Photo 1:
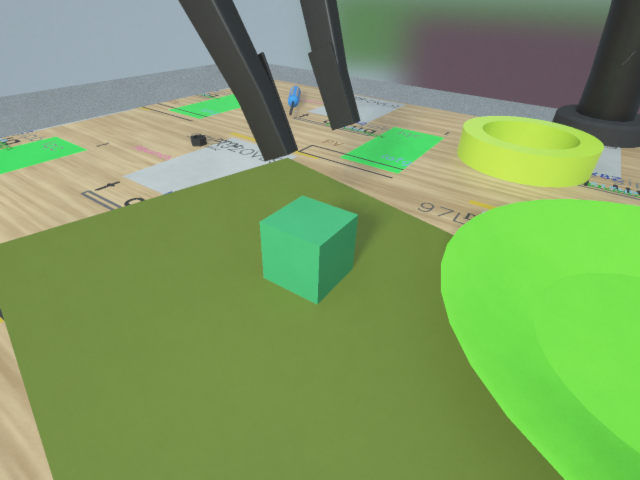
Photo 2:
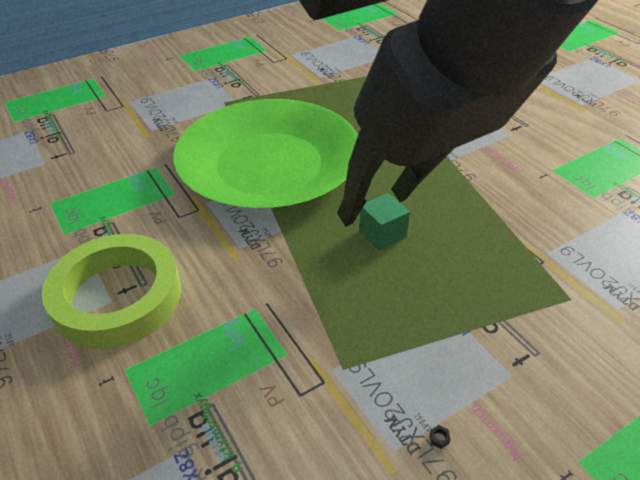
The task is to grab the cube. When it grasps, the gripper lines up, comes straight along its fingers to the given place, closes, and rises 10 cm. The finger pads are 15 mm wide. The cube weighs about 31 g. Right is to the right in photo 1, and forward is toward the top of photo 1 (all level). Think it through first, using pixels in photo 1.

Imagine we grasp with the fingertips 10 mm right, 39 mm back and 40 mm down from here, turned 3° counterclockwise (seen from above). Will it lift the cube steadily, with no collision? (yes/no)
Open fingertips: (308, 282) and (359, 229)
Their height above the table: 19 mm
Way in: clear.
The fingers overlap it by 19 mm from their tips.
Width at the pads: 32 mm
Once gripped, the pads press on it head-on.
Weight: about 31 g
Center of mass: (309, 247)
The pads can hold that.
Answer: yes
